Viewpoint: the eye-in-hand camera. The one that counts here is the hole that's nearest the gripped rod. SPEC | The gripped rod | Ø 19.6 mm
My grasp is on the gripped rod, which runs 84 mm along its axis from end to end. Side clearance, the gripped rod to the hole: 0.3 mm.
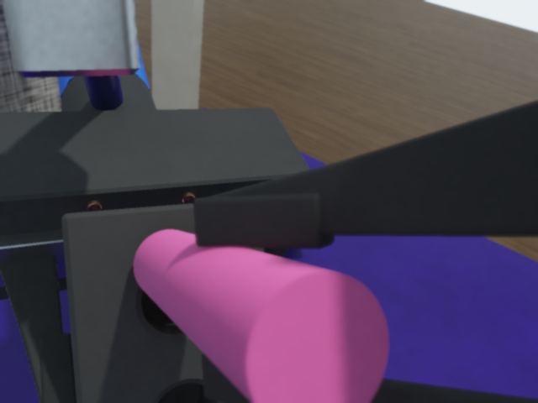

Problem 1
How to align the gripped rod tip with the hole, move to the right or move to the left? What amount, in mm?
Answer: right, 3 mm

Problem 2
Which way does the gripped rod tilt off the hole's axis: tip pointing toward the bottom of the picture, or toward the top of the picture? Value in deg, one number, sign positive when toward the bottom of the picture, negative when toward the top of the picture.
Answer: -3

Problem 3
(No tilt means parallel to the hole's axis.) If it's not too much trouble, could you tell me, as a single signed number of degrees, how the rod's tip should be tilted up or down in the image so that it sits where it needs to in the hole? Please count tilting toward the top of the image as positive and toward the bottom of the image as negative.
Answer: -3°

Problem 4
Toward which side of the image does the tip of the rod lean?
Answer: Left

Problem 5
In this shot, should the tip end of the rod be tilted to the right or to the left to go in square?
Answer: It should be tilted to the right.

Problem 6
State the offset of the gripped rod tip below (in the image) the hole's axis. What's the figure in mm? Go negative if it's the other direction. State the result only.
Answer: -11

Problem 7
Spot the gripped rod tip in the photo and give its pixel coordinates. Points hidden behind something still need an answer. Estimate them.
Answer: (169, 264)

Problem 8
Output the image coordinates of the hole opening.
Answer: (177, 300)

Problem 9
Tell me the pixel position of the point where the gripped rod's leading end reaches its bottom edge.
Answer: (168, 299)

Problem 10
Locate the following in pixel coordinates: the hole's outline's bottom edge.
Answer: (177, 335)

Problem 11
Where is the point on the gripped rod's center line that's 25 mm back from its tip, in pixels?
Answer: (192, 278)

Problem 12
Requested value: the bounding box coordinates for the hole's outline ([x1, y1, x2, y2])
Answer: [142, 265, 211, 335]

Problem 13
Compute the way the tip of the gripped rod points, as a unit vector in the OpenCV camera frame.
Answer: [-0.41, -0.01, 0.91]

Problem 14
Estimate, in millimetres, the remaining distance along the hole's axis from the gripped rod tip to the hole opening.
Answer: Unclear from nearly end-on: about 0 to 13 mm. A look from the side would help.

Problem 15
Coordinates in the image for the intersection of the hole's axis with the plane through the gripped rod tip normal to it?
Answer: (181, 302)

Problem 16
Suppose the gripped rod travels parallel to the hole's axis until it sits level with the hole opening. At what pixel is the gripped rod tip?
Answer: (166, 263)
